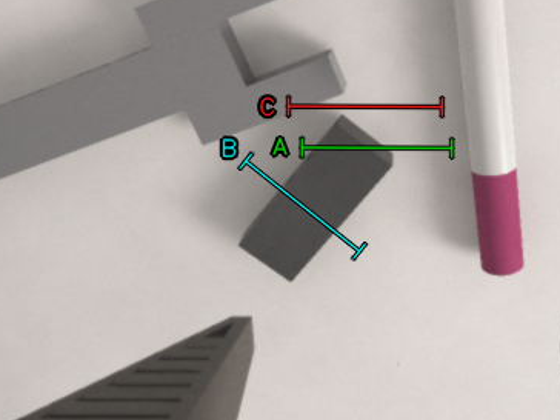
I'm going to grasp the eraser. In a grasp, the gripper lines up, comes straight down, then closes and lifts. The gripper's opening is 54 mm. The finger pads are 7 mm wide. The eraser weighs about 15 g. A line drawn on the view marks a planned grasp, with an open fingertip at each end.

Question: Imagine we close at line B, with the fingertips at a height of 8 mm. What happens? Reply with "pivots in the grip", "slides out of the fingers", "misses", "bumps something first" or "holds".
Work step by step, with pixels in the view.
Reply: Open fingertips: [245, 161] and [359, 251]
Way in: clear.
The fingers overlap it by 5 mm from their tips.
Width at the pads: 24 mm
Once gripped, the pads press on it head-on.
Weight: about 15 g
Center of mass: [316, 199], 5 mm horizontally from the middle of where it's gripped
The pads can hold that.
Answer: holds
